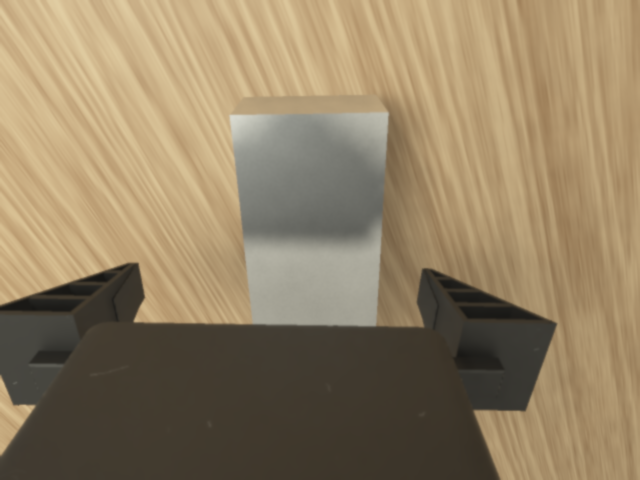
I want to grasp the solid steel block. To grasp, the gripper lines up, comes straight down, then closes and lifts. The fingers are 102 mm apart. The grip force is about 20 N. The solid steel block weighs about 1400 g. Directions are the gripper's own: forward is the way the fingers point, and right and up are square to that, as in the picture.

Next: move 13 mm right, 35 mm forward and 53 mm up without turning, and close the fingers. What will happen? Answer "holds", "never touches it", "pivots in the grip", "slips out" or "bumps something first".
pivots in the grip

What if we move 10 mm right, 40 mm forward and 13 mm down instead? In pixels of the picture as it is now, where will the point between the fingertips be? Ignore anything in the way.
(308, 259)

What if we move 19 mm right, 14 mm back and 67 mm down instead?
(327, 438)
